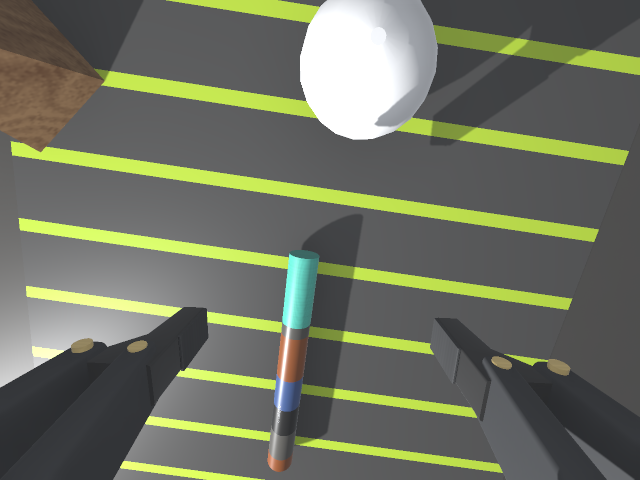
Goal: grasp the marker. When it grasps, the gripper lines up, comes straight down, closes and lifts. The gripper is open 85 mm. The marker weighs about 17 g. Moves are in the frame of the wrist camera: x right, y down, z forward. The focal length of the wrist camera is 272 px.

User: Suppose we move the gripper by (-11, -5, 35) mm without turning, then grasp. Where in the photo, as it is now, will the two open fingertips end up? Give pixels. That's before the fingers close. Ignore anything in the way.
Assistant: (215, 292) and (382, 299)

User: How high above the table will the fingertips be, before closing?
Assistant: 21 mm

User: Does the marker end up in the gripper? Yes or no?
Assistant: No

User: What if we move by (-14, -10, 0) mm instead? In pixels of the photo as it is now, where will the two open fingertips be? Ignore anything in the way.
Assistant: (172, 296) and (395, 305)

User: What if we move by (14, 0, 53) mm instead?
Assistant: (270, 294) and (417, 300)

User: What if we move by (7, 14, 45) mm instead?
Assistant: (253, 323) and (409, 330)

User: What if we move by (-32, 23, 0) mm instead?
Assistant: (124, 383) and (347, 394)

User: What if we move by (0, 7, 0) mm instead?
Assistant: (209, 340) and (432, 350)

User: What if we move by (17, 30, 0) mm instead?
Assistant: (253, 401) and (477, 411)

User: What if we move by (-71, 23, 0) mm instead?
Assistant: (20, 383) and (242, 393)

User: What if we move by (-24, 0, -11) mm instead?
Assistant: (125, 332) and (374, 343)
